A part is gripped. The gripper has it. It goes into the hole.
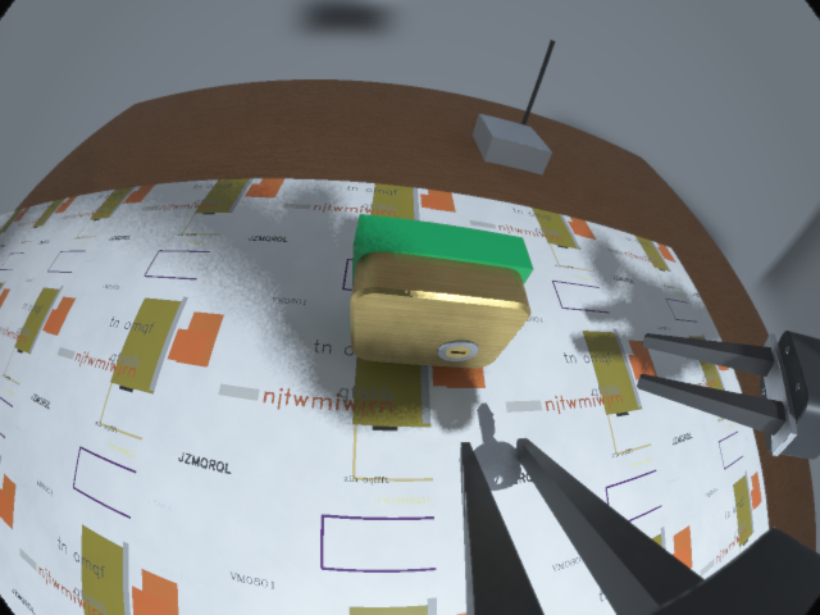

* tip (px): (483, 403)
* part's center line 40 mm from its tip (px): (497, 478)
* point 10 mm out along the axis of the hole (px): (459, 368)
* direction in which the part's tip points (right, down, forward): [-0.07, -0.76, 0.65]
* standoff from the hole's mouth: 0.0306 m
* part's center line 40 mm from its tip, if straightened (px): (489, 479)
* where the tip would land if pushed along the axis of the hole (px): (478, 352)
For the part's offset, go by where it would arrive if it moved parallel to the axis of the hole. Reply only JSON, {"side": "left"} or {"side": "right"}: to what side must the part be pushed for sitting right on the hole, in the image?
{"side": "left"}
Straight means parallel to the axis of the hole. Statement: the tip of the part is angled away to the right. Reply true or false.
false
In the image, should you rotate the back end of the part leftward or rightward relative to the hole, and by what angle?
Leftward, 6°
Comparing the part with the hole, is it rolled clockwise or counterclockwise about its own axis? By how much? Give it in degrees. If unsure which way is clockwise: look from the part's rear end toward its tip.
Unclear from this view: probably between 6° clockwise and 33° counterclockwise. A closer look or another angle would help.
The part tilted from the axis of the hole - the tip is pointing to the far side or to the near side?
far side
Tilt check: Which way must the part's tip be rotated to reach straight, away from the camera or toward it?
The tip must be rotated 3° toward the camera.
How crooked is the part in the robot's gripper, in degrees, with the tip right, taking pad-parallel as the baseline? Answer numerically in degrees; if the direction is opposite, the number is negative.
-5
